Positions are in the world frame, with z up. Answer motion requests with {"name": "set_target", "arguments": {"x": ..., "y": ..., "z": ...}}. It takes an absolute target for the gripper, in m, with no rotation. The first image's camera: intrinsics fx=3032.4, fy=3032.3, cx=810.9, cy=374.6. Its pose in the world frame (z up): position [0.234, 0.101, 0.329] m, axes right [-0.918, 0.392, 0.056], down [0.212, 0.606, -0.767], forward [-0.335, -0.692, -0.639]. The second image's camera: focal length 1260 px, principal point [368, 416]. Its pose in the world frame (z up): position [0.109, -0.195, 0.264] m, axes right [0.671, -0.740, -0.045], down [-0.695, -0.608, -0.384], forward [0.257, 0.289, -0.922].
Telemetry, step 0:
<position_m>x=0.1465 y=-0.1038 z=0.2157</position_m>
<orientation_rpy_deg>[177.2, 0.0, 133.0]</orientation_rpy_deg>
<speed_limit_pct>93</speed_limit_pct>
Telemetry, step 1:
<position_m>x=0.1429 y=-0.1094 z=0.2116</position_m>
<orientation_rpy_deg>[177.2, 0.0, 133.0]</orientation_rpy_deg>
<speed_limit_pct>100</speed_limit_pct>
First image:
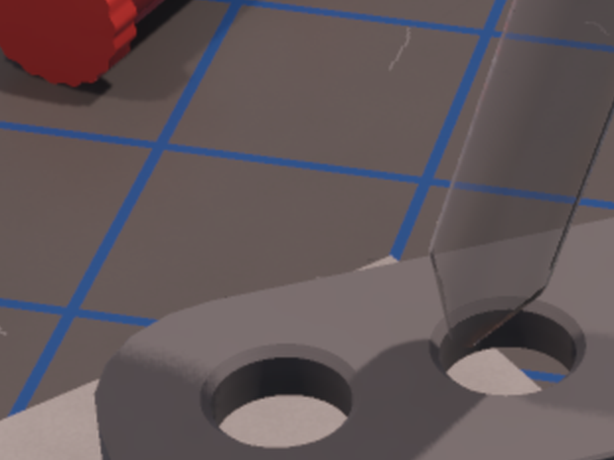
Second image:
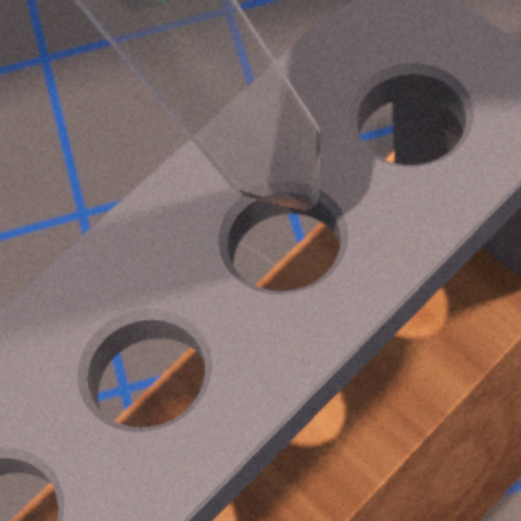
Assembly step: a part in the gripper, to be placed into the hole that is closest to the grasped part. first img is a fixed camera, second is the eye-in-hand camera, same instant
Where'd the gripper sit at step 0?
x=0.1465 y=-0.1038 z=0.2157
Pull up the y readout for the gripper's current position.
-0.1094
